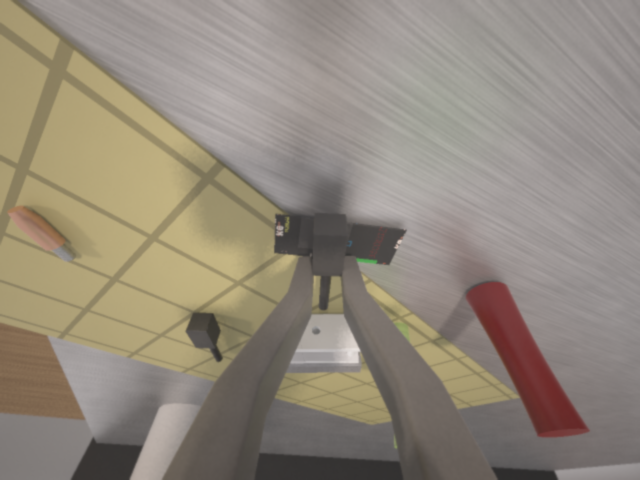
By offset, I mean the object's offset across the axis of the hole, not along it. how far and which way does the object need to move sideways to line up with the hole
5 mm left
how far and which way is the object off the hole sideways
5 mm right
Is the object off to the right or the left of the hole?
It's off to the right.
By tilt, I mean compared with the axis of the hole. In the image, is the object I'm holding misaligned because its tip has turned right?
No
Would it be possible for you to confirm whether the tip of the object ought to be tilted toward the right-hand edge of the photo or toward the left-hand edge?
It ought to be tilted toward the right-hand edge.
